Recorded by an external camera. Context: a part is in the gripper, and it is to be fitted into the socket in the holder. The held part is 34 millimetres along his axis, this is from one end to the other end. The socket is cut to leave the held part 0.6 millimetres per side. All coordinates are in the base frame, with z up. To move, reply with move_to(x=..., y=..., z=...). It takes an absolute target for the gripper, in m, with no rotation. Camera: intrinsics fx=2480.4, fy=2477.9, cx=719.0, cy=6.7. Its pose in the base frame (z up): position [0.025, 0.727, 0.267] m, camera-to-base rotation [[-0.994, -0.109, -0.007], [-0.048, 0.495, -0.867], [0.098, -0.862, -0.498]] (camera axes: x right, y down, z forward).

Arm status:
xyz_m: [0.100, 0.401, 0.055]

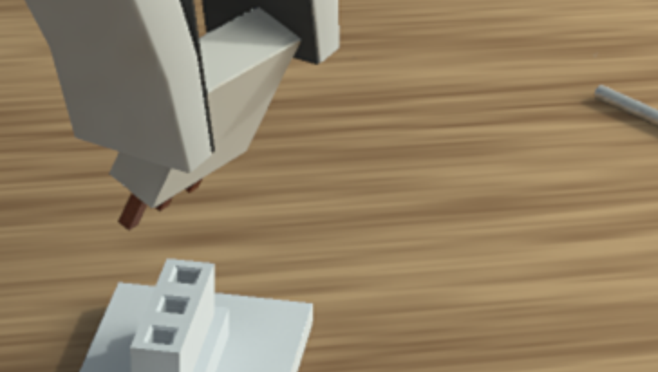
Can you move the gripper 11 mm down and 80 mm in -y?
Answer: move_to(x=0.100, y=0.321, z=0.044)
